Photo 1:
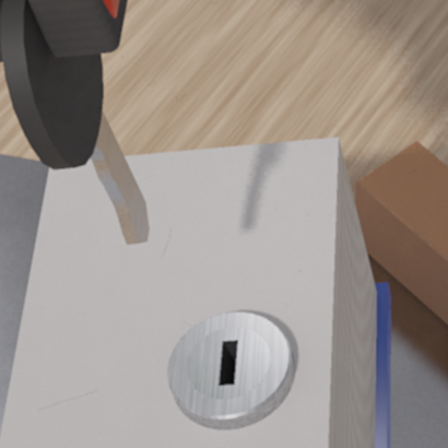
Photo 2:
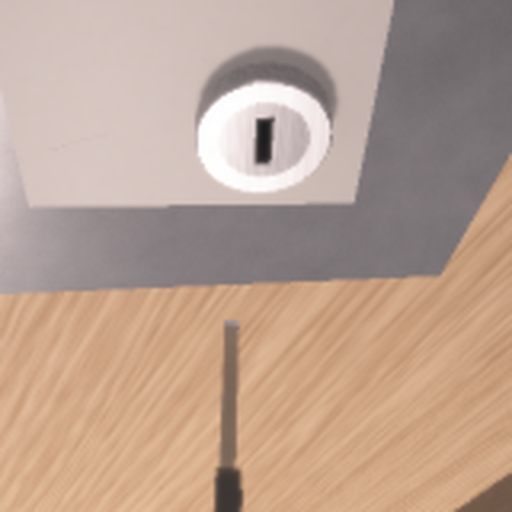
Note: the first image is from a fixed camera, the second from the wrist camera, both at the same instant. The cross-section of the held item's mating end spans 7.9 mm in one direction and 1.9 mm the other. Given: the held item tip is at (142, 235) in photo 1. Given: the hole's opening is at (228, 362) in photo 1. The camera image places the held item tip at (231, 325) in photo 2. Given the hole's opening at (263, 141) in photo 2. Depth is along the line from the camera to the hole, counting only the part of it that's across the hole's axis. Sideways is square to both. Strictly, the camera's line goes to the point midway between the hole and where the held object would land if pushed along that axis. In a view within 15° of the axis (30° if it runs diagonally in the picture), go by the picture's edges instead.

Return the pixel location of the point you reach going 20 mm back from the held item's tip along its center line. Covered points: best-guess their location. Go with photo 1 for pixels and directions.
(99, 148)
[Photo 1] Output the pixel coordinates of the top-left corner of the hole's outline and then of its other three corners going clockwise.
(222, 341), (238, 340), (234, 384), (218, 386)
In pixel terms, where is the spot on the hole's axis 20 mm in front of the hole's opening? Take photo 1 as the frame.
(200, 291)
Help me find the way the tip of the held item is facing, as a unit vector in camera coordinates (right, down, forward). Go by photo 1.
[0.21, 0.62, 0.76]
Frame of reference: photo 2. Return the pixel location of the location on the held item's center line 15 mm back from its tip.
(228, 421)
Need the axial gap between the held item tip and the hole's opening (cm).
3.42 cm
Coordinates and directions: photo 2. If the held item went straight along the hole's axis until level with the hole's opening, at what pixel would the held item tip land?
(227, 139)
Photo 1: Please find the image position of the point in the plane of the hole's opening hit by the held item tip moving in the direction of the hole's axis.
(195, 362)
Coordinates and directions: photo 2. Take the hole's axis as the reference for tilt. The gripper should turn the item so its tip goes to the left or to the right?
So the tip goes to the left.
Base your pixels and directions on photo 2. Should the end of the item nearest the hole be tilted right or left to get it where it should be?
left
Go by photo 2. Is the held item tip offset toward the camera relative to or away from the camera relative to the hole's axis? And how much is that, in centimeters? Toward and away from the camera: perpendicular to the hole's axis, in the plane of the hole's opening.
Toward, 0.08 cm
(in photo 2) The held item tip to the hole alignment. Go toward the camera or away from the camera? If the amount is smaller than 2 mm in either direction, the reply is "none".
none
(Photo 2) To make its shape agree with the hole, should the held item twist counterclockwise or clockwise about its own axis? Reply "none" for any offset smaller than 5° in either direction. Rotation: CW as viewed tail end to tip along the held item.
none
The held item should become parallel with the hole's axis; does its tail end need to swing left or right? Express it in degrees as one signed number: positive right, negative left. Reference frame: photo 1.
+2
